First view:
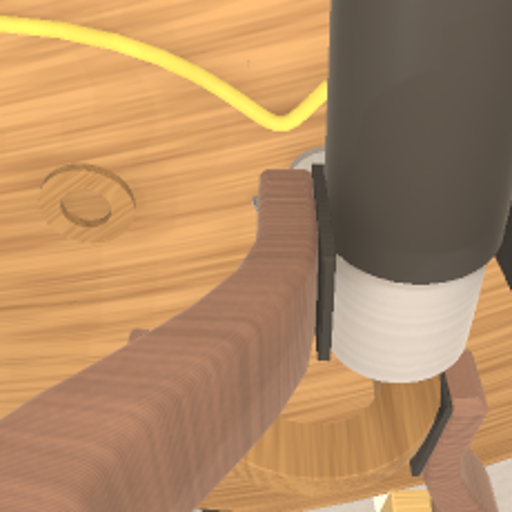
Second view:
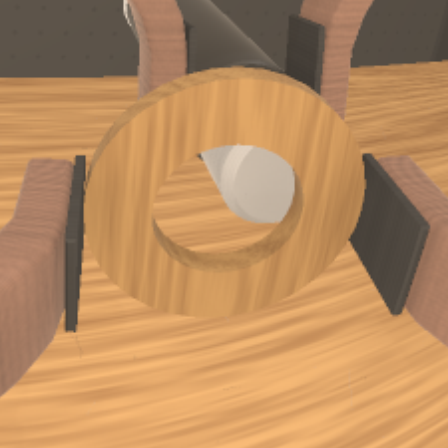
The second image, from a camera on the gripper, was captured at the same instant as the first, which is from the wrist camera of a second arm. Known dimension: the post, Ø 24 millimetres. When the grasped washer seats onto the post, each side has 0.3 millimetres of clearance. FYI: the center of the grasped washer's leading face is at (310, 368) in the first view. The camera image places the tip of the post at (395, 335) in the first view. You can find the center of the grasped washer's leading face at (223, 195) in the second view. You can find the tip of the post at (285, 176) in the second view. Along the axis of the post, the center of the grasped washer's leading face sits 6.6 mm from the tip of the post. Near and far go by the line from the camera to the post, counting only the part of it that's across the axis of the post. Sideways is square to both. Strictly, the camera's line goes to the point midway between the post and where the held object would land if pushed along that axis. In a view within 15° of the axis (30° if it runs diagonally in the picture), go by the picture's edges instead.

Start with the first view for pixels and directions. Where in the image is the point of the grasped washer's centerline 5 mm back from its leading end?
(306, 385)
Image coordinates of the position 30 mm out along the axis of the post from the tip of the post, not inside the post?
(377, 428)
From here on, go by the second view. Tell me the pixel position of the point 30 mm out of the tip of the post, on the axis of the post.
(358, 278)
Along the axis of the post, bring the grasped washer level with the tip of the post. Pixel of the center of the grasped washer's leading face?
(213, 175)
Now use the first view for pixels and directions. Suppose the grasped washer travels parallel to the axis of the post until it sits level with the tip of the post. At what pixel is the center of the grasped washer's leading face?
(311, 345)
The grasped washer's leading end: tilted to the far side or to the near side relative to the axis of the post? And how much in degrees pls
far side, 3°
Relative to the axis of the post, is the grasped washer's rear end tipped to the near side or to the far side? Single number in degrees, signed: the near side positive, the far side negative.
3
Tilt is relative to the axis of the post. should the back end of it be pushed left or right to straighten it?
right
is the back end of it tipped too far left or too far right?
left
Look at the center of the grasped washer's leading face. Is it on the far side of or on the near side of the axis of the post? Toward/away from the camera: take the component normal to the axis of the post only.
near side
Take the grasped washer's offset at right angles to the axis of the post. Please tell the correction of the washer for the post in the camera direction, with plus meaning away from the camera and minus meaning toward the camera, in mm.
+3.9 mm
